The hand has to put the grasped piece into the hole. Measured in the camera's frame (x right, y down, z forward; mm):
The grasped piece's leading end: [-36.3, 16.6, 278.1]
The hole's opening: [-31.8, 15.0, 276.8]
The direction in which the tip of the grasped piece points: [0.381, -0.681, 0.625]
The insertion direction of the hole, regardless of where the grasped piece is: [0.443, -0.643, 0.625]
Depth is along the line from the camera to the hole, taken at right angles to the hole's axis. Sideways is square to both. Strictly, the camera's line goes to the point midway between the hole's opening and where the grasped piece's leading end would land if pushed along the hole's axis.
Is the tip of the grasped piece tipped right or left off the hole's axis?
left
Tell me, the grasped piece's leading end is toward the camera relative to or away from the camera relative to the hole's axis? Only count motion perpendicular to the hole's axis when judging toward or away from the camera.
away
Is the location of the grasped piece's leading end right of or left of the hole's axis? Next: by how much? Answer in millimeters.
2.5 mm left
